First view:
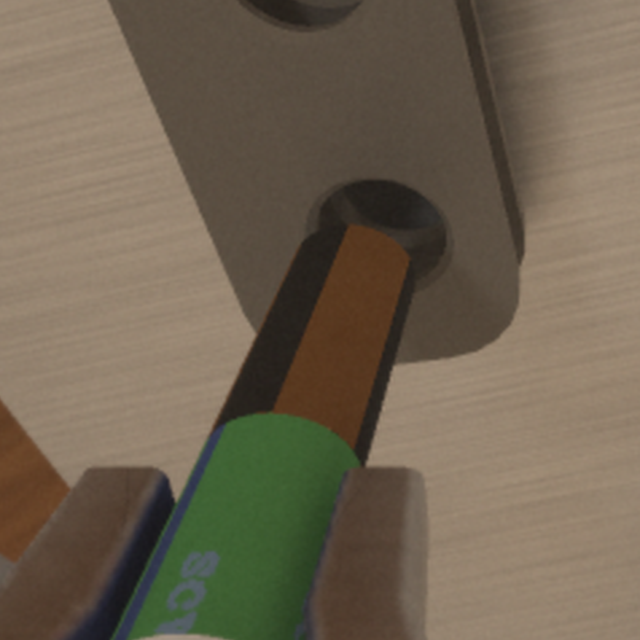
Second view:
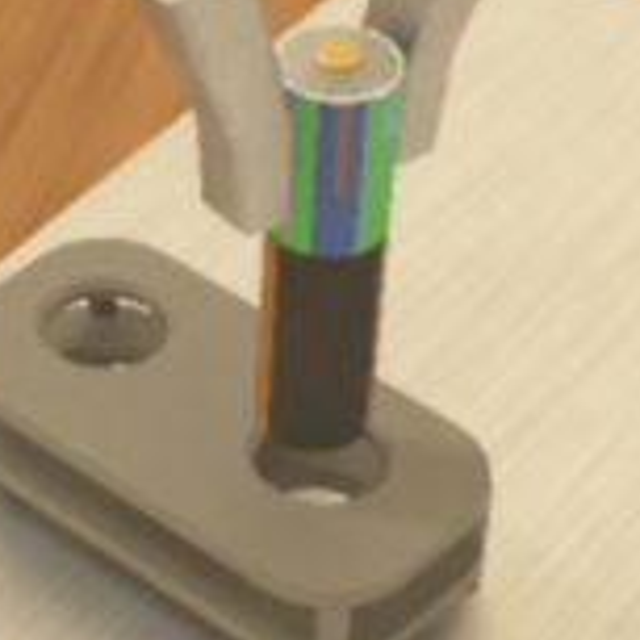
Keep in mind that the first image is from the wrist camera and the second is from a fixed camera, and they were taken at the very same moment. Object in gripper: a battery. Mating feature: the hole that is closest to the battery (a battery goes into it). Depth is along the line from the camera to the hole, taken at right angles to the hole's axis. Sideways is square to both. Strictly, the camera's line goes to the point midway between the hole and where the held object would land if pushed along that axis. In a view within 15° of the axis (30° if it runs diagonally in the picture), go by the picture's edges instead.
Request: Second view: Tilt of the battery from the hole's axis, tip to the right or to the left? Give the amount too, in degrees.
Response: 0.0°
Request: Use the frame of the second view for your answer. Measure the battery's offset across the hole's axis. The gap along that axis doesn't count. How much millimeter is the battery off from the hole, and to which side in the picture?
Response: 1.4 mm to the left
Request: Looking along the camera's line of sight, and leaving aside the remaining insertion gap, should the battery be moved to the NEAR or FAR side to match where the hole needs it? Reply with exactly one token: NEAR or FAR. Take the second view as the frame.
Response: FAR
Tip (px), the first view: (355, 273)
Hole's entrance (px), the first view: (380, 239)
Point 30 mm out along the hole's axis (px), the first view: (334, 369)
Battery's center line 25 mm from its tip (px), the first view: (311, 391)
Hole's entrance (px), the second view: (319, 452)
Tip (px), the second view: (313, 413)
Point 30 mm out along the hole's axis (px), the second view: (330, 303)
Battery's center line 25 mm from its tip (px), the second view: (322, 287)
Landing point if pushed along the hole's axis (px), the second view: (310, 457)
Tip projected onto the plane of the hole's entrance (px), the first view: (367, 239)
